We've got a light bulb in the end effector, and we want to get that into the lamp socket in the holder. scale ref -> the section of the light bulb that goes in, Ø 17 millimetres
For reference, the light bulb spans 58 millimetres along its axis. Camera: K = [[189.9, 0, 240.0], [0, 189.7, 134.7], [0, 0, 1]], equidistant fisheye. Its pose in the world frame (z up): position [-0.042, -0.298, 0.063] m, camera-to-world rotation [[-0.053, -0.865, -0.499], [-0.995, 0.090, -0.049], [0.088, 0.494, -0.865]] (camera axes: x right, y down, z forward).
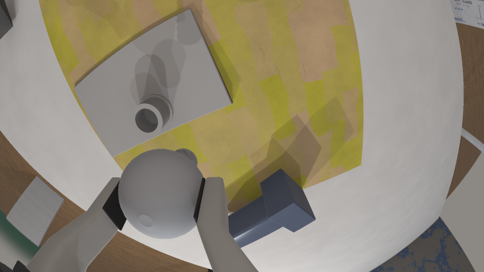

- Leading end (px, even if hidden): (184, 161)
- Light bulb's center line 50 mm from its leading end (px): (153, 208)
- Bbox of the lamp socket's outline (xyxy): [135, 108, 157, 132]
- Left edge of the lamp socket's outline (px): (135, 121)
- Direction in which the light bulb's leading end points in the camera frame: [-0.03, -0.23, 0.97]
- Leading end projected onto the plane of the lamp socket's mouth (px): (191, 143)
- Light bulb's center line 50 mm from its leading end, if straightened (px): (162, 227)
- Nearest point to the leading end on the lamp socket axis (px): (132, 134)
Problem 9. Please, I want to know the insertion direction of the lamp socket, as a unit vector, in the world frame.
[-0.09, -0.03, -1.00]
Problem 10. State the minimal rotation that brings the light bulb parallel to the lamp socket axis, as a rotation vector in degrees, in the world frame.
[0, -12, 0]
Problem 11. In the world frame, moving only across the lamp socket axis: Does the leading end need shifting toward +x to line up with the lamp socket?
Yes
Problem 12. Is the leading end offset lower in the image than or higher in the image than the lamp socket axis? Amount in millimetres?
Lower, 18.3 mm
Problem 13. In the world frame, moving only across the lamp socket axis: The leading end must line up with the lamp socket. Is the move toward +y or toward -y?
+y
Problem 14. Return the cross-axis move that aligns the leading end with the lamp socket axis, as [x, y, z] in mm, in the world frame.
[20.0, 29.9, -2.7]
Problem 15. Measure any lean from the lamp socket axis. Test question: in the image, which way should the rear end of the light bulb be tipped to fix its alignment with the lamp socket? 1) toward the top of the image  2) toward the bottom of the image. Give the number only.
2
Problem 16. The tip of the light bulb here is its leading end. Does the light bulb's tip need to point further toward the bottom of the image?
No
